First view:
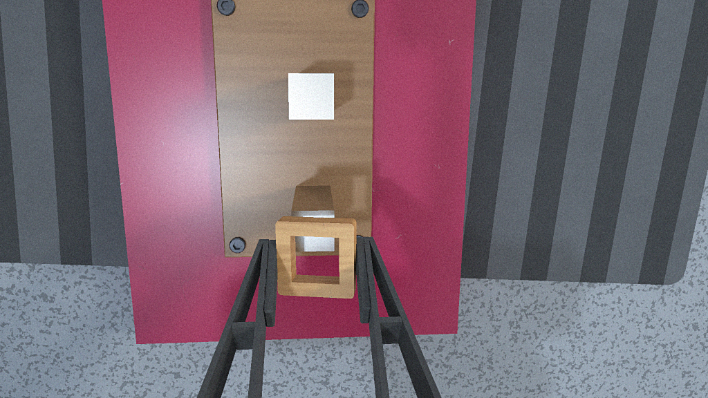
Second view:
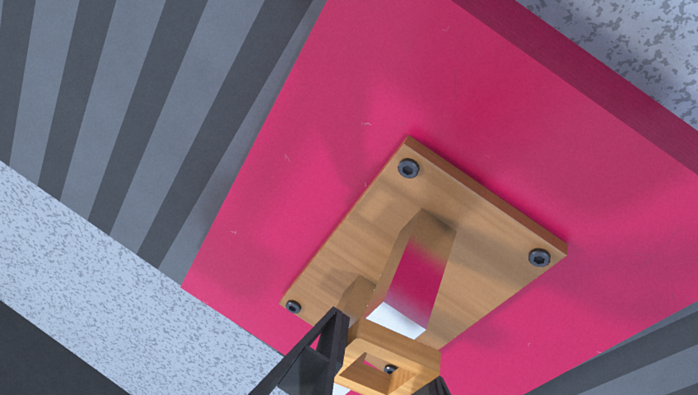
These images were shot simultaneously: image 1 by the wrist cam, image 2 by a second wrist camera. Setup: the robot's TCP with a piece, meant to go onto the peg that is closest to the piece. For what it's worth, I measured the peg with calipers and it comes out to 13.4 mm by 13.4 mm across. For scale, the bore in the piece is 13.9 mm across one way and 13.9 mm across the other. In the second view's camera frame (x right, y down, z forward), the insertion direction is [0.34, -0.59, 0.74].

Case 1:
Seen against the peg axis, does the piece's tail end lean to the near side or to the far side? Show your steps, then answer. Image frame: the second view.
Leading end at (379, 353)
10 mm back along its center line: (374, 390)
If it were straight, that would be at (366, 387)
The difference has a component of 1.3 px to the far side
At about 2.33 px/mm, that's 1.3 / 2.33 = 0.6 mm
Its tail end leans asin(0.6 / 10) = 3° that way, so its leading end points to the near side
=> far side
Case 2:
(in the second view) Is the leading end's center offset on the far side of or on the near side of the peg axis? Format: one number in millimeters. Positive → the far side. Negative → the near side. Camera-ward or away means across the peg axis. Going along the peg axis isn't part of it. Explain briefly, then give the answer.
The second view: leading end at (379, 353), peg at (391, 327)
The first view: leading end at (318, 253), peg at (313, 231)
Let g be the gap along the axis, d the offset away from the second view's camera, and s the offset to the right in the second view
s ≈ -0.5 mm
In the second view it looks 7.0 mm out along the axis: 0.79 g + 0.61 d = 7.0
In the first view it looks 6.5 mm out along the axis: 0.28 g - 0.91 d + 0.31 s = 6.5
Solving: g = 11.7 mm, d = -3.7 mm
=> -3.7
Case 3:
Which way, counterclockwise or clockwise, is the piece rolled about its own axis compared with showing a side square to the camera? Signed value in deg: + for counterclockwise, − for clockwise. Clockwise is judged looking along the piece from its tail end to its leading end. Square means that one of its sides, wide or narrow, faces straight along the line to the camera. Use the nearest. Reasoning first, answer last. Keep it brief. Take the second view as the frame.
Across its leading end, its midline runs from (339, 336) to (418, 369)
Square to the camera, that would run from (335, 345) to (424, 361)
So it's rolled about 25° clockwise
=> -25
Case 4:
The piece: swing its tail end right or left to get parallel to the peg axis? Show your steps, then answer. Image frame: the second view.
Leading end at (379, 353)
10 mm back along its center line: (374, 390)
If it were straight, that would be at (366, 387)
The difference has a component of 8.2 px right
At about 4.33 px/mm, that's 8.2 / 4.33 = 1.9 mm
Its tail end leans asin(1.9 / 10) = 11° that way, so its leading end points left
=> left
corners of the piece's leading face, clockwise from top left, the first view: (280, 215), (356, 218), (356, 290), (283, 286)
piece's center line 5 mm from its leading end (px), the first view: (315, 259)
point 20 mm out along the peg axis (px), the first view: (312, 251)
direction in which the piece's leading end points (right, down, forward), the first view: [0.12, -0.22, 0.97]
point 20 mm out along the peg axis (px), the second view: (368, 389)
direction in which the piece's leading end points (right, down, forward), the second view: [0.17, -0.68, 0.71]
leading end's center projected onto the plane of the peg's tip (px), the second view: (393, 317)
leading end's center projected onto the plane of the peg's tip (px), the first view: (318, 241)
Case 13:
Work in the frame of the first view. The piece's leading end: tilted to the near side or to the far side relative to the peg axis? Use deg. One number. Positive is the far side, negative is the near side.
0
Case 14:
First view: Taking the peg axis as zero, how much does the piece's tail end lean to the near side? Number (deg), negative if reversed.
0
